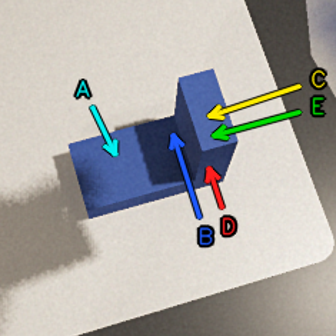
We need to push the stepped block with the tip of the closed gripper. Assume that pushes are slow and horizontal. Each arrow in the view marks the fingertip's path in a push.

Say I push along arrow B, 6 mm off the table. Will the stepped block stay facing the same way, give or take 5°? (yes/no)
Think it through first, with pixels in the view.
The push goes from (199, 217) to (173, 135).
In the view, it goes mostly up.
The center of mass is at (166, 150). Projected to the push's height, it's at (165, 159).
The push's line passes right of the center of mass.
Pushing up, right of the center of mass, turns it counterclockwise.
Answer: no
